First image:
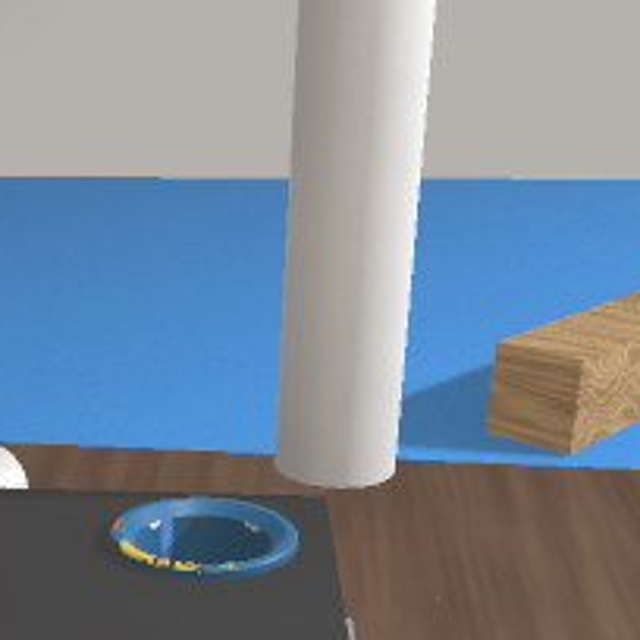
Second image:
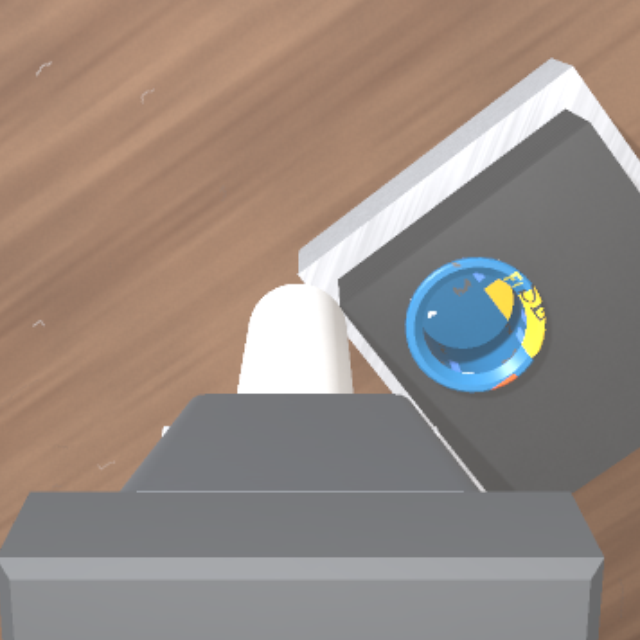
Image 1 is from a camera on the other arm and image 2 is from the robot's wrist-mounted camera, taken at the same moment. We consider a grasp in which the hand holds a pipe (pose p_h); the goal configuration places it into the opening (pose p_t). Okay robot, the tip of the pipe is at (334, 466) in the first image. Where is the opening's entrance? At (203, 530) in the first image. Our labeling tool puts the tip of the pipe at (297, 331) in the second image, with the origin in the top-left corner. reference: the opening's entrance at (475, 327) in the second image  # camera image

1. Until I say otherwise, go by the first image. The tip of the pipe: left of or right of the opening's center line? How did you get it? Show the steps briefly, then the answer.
Tip at (334, 466), opening at (203, 530)
Gap along the axis ≈ 0.1 mm
Pushed straight in, it lands at (334, 467)
Its miss has a component of 126.8 px right
Scale that way ≈ 6.71 px/mm
Offset = 126.8 / 6.71 = 18.9 mm
So: Right

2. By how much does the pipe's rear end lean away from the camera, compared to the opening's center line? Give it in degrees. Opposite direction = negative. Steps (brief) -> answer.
If it were straight, the pipe would be seen about 70° from end-on
It's seen about 70° from end-on
Its rear end leans 70 - 70 = 0°
So: 0

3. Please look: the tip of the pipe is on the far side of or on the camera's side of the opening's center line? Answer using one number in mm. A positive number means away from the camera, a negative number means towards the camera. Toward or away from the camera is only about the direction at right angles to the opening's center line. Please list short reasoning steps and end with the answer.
The first image: tip at (334, 466), opening at (203, 530)
The second image: tip at (297, 331), opening at (475, 327)
Let g be the gap along the axis, d the offset away from the first image's camera, and s the offset to the right in the first image
s ≈ 18.9 mm
In the first image it looks 10.6 mm out along the axis: 0.92 g + 0.38 d - 0.02 s = 10.6
In the second image it looks -30.9 mm across the axis (right is positive): -0.99 d - 0.17 s = -30.9
Solving: g = 0.4 mm, d = 28.0 mm
So: 28.0
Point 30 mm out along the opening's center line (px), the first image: (209, 321)
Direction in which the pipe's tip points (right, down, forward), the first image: [0.00, 0.91, 0.42]
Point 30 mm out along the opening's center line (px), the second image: (498, 376)
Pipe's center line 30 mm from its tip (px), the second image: (295, 381)
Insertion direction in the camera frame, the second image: [0.01, -0.29, 0.96]
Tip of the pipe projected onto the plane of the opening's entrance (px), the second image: (297, 331)
